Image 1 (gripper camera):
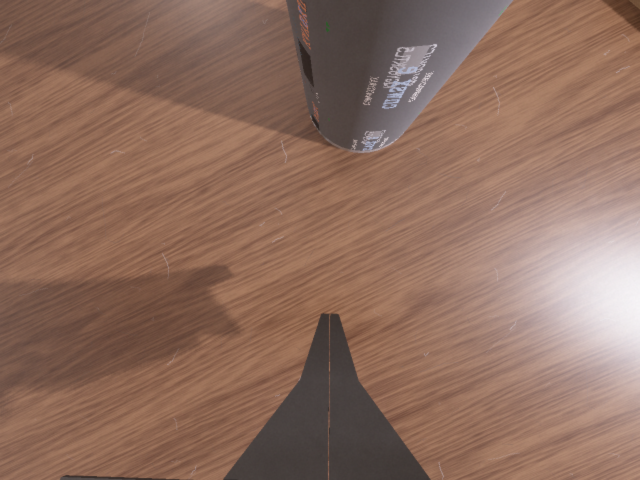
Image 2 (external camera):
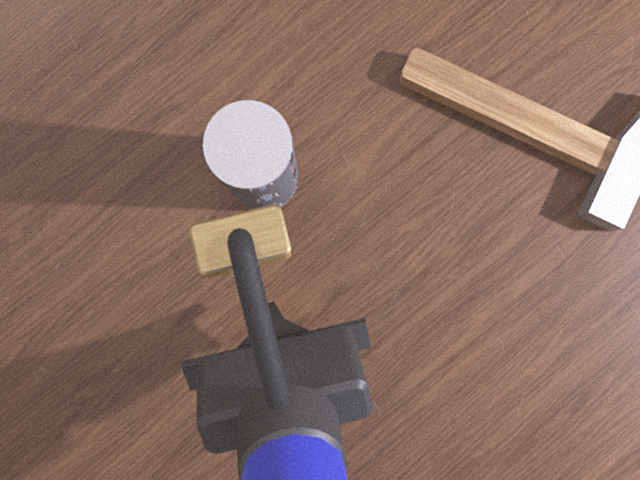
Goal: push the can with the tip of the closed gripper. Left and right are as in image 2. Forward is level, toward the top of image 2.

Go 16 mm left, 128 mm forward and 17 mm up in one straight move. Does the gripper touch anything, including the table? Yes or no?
Yes
